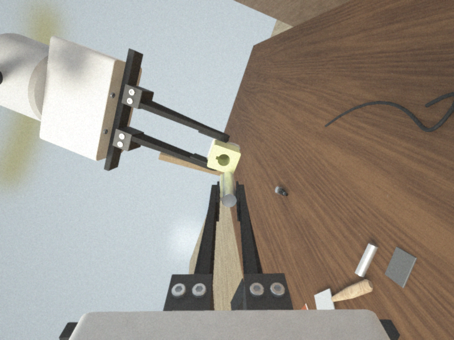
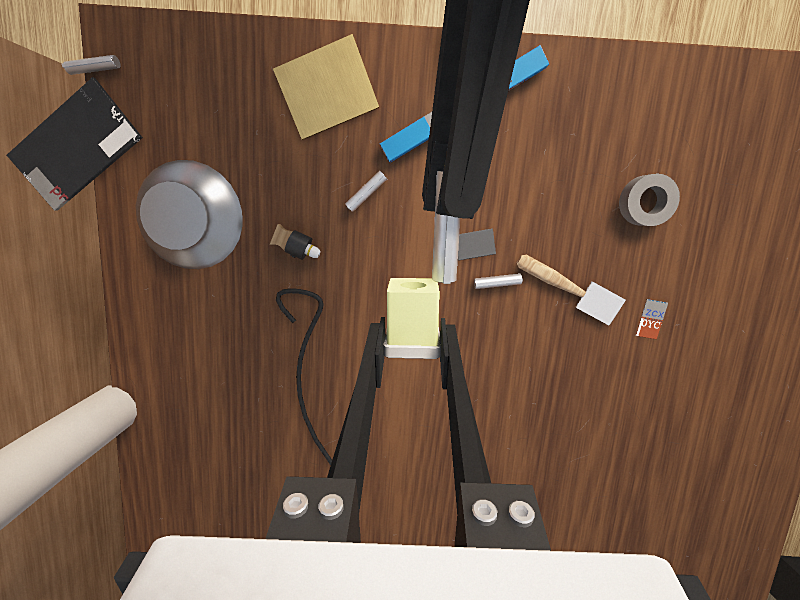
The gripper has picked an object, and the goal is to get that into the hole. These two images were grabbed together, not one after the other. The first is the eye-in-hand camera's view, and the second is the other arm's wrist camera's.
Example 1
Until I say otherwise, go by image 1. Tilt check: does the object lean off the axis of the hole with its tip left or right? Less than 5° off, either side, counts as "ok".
ok
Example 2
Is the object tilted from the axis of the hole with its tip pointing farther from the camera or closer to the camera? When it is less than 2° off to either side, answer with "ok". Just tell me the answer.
ok
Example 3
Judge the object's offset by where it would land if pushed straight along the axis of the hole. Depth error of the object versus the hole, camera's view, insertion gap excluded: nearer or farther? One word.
farther
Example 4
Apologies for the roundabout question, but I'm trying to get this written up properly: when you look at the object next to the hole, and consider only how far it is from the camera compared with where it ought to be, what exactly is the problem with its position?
It's too far from the camera
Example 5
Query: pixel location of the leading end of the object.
(228, 177)
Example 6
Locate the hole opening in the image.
(223, 160)
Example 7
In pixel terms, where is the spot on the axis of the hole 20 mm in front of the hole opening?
(224, 167)
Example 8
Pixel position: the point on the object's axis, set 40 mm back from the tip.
(229, 197)
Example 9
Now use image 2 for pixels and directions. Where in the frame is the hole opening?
(413, 284)
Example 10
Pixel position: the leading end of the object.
(443, 279)
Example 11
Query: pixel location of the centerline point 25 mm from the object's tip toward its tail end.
(447, 223)
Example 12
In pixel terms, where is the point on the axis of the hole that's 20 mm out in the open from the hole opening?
(414, 237)
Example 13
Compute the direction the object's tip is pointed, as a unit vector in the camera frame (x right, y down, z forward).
[-0.02, 0.95, 0.30]
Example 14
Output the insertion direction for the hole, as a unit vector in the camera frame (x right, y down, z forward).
[-0.01, 0.96, 0.29]
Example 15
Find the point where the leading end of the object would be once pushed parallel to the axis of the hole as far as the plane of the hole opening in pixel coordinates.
(443, 280)
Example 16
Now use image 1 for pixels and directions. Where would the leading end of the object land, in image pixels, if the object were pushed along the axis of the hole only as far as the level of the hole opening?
(228, 176)
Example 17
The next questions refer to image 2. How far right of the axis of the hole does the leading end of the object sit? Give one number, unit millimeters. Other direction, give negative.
13.2
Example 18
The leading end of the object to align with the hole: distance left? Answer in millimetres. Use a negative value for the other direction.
13.2
